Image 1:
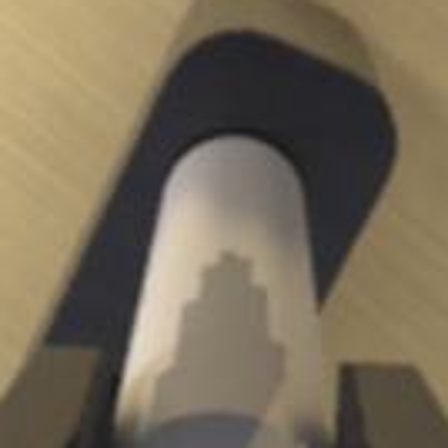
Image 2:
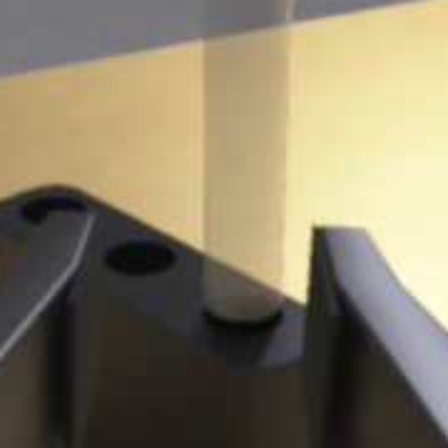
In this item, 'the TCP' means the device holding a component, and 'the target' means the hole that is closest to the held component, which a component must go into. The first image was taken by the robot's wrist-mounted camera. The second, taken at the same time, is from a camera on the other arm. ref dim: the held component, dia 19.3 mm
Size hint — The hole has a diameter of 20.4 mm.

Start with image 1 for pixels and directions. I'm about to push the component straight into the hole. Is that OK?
Yes. It's lined up and straight, so slide it straight in.
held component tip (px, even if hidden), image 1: (233, 204)
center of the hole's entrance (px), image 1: (233, 198)
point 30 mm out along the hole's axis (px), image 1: (230, 252)
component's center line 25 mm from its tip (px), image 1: (231, 248)
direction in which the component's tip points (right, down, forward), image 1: [0.09, -0.30, 0.95]
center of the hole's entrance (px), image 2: (242, 314)
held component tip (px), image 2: (242, 303)
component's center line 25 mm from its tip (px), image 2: (244, 213)
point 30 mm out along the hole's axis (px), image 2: (244, 206)
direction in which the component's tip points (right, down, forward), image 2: [0.03, 0.90, 0.44]
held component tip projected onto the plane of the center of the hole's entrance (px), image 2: (242, 314)
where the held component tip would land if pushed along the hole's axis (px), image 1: (233, 199)
